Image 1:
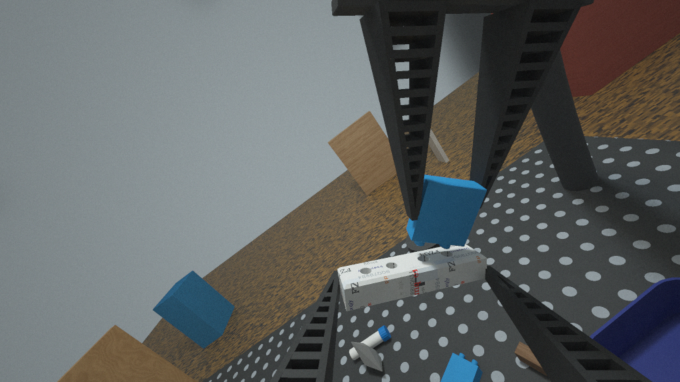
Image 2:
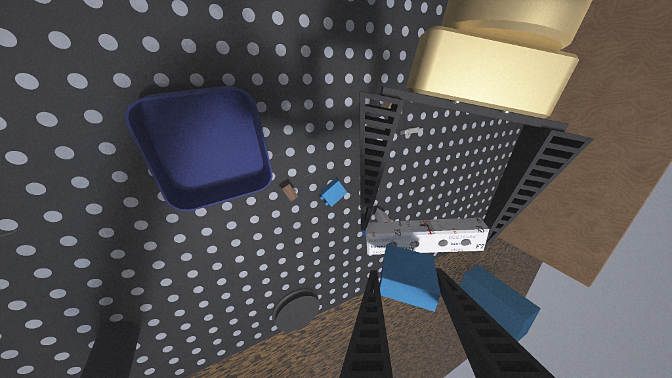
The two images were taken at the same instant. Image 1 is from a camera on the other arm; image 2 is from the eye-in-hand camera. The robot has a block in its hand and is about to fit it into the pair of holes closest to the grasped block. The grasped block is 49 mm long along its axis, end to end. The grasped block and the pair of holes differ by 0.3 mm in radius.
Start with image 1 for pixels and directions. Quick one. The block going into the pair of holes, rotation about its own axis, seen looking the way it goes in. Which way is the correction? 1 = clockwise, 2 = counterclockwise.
2
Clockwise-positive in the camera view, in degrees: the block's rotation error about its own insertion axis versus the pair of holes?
11.3°
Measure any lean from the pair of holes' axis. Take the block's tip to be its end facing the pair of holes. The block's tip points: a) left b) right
a
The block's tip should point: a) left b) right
b
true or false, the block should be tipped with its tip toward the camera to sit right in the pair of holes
true
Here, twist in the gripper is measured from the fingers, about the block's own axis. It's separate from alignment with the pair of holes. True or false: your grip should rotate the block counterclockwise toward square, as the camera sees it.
True
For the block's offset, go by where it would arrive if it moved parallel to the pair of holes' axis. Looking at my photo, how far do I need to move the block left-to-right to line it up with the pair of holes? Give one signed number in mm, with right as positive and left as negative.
+2.2 mm
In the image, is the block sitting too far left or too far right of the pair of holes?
Left
